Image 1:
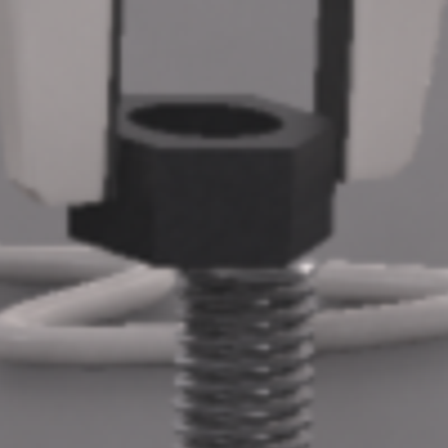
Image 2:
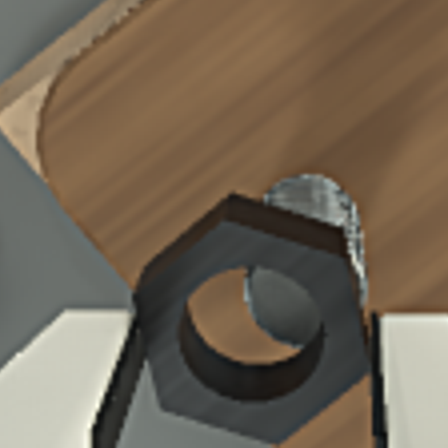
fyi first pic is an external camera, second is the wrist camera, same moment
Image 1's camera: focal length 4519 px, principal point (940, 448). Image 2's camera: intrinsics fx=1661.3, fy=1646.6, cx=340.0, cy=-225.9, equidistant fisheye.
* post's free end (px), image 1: (247, 257)
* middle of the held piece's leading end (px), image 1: (200, 239)
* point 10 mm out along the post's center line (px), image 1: (252, 139)
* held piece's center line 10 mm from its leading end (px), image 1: (205, 122)
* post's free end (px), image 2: (306, 293)
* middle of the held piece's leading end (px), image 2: (257, 300)
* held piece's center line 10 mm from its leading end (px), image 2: (251, 335)
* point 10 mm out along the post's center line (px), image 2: (305, 322)
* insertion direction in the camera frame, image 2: [-0.02, 0.04, 1.00]
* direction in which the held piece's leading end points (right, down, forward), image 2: [0.00, 0.00, 1.00]
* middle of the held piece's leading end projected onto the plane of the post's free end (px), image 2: (257, 295)
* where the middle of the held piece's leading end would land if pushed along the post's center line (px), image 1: (200, 261)
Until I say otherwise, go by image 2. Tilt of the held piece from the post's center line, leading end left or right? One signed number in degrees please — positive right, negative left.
0.9
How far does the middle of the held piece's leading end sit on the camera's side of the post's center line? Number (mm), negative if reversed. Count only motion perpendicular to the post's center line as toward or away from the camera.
-1
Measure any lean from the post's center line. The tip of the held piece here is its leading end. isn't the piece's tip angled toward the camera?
yes
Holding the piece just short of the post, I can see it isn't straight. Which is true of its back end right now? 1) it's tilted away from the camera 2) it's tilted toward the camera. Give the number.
1
